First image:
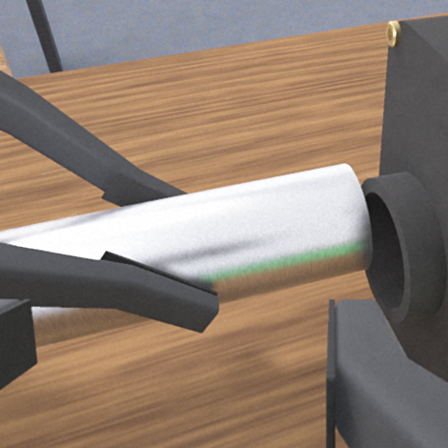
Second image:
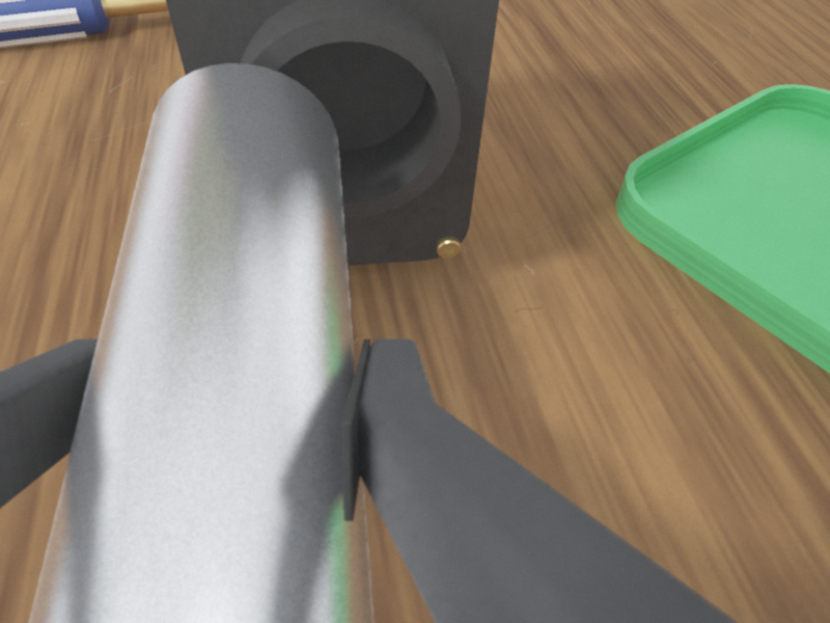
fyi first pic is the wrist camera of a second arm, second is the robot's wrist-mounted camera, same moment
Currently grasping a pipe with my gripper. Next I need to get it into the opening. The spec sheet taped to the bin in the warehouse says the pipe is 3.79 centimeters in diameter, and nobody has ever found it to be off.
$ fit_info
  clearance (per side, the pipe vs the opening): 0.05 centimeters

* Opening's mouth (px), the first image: x=380, y=251
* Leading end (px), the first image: x=353, y=217
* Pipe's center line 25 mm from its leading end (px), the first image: x=284, y=232
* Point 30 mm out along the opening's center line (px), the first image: x=291, y=270
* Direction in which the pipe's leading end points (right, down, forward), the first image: [0.95, -0.22, 0.21]
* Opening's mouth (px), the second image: x=349, y=131
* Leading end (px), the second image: x=247, y=148
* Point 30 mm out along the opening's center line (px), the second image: x=358, y=225
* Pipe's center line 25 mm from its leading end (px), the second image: x=241, y=231
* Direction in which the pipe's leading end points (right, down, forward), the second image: [-0.11, -0.77, 0.62]
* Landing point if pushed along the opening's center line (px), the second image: x=248, y=143
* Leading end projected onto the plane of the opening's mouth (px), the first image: x=358, y=216

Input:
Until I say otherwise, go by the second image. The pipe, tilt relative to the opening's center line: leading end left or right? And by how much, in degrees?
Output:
0°

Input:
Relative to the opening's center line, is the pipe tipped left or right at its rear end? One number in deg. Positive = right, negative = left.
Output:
0

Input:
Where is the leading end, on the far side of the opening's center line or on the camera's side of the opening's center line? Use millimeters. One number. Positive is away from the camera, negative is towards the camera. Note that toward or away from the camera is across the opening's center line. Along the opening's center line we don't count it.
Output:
+4

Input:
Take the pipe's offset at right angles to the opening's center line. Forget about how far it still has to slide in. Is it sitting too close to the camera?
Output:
No

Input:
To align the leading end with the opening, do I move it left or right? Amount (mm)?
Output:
21 mm right

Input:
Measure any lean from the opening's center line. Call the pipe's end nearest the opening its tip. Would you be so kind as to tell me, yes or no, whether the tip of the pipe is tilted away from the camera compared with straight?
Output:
No

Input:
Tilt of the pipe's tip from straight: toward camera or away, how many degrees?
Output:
Toward, 2°
